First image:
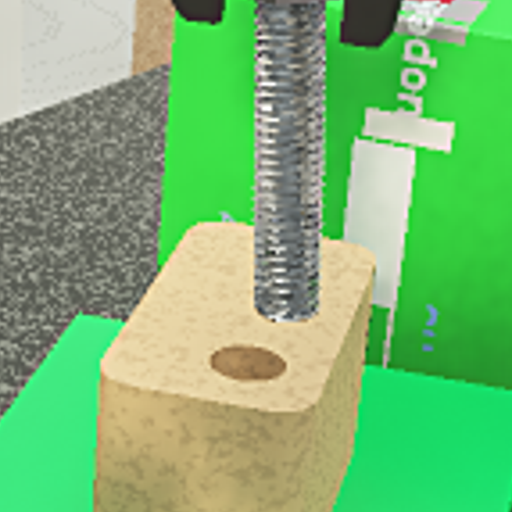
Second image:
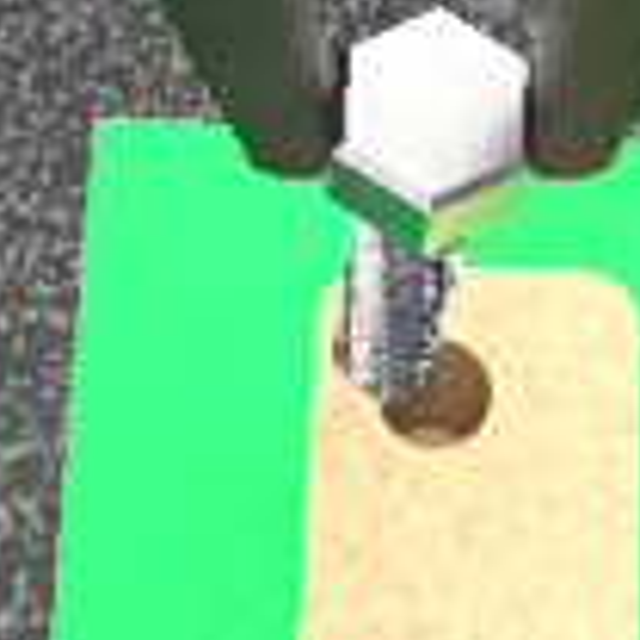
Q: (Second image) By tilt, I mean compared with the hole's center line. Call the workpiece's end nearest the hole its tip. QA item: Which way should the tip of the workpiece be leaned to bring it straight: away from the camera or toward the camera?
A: The tip should be leaned 2° away from the camera.
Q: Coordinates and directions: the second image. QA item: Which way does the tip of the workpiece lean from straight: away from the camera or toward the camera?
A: The tip leans 2° toward the camera.
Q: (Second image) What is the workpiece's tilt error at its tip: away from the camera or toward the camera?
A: The tip is off by 2° toward the camera.
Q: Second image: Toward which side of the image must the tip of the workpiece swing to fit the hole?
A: Right
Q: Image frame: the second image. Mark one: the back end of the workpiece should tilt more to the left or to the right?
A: left
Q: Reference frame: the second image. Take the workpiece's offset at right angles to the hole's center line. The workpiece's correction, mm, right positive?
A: 4.1 mm
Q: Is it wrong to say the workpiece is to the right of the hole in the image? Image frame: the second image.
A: Yes
